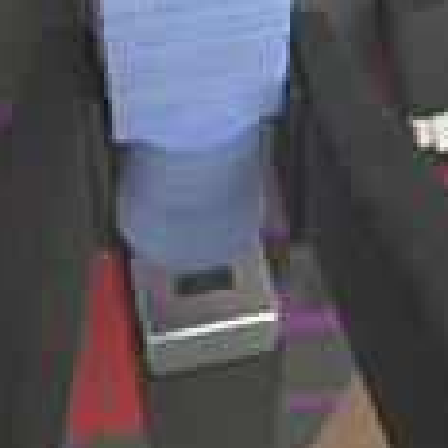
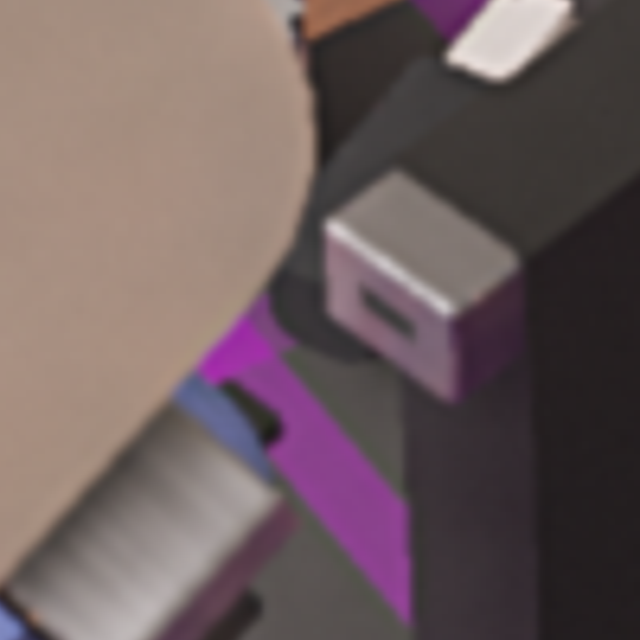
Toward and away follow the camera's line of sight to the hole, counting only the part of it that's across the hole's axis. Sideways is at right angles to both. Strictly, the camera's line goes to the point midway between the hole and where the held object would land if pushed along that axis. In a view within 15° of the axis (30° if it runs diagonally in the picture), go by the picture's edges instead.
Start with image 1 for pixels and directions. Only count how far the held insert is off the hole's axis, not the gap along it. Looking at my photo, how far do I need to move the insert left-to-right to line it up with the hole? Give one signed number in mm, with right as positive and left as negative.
+1.1 mm
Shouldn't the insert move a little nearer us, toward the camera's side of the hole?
No
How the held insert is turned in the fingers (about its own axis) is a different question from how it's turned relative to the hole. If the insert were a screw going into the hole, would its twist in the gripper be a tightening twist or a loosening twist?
It would be a loosening twist of 8 degrees.
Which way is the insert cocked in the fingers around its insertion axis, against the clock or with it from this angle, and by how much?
Against the clock, 8°
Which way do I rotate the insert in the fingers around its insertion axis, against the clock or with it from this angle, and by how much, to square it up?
With the clock, 8°
